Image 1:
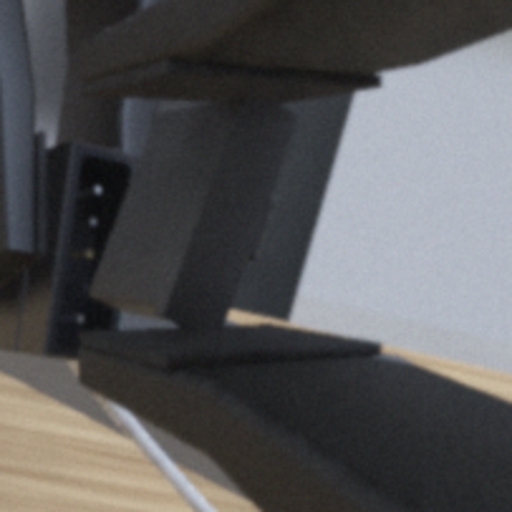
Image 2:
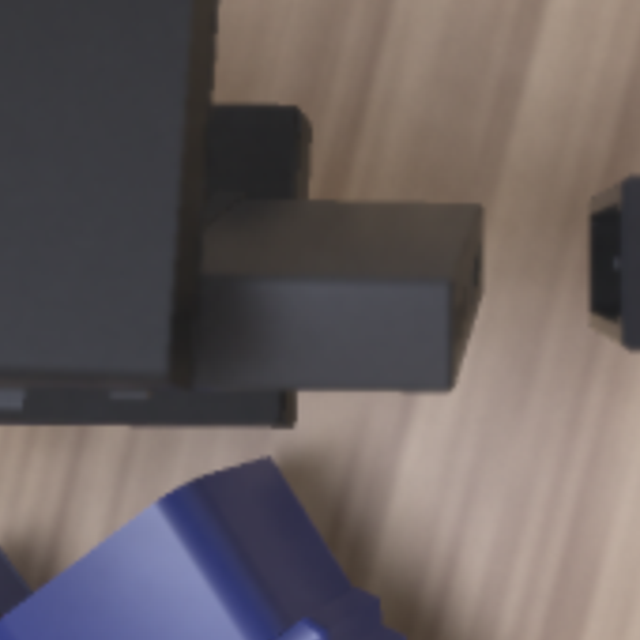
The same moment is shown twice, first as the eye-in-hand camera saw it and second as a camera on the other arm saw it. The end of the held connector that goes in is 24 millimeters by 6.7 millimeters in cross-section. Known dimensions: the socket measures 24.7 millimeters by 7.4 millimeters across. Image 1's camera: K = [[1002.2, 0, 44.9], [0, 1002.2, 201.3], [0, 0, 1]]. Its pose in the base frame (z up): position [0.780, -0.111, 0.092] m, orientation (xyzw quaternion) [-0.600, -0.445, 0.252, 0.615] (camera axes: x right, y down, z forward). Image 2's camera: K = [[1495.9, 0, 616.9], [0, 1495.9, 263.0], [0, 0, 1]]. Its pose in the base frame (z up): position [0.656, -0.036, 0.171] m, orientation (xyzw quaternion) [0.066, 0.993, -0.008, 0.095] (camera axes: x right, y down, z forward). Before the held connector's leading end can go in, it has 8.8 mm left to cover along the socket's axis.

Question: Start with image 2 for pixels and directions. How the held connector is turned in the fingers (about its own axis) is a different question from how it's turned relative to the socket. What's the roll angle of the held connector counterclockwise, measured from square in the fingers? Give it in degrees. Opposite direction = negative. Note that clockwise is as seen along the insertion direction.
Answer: -23

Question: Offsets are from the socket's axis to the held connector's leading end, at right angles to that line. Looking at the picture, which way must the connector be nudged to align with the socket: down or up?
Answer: Up

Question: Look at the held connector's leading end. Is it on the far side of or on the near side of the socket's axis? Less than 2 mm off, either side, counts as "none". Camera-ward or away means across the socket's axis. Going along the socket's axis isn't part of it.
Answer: Near side

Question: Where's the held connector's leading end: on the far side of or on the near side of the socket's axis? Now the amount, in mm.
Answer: 5 mm to the near side

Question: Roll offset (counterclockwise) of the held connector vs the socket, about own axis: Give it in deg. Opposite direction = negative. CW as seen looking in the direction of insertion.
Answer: -13

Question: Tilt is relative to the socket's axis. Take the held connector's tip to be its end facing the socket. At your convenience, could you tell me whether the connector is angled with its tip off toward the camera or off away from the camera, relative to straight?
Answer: Toward
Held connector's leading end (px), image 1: (145, 212)
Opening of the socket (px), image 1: (94, 253)
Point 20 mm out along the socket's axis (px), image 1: (179, 248)
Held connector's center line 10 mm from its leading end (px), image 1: (188, 212)
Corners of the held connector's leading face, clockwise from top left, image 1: (157, 110), (201, 133), (133, 315), (86, 295)
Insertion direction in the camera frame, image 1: [-0.42, 0.08, 0.91]
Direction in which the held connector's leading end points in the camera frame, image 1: [-0.39, 0.01, 0.92]
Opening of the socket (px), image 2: (603, 263)
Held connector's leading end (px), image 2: (471, 287)
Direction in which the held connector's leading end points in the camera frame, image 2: [1.00, 0.02, 0.02]
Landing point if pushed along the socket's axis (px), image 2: (609, 287)
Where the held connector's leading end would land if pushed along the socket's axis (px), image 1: (110, 216)

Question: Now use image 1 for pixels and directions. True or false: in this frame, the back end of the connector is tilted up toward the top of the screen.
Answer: False

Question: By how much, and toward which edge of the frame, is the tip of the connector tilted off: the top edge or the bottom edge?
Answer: 4° toward the top edge
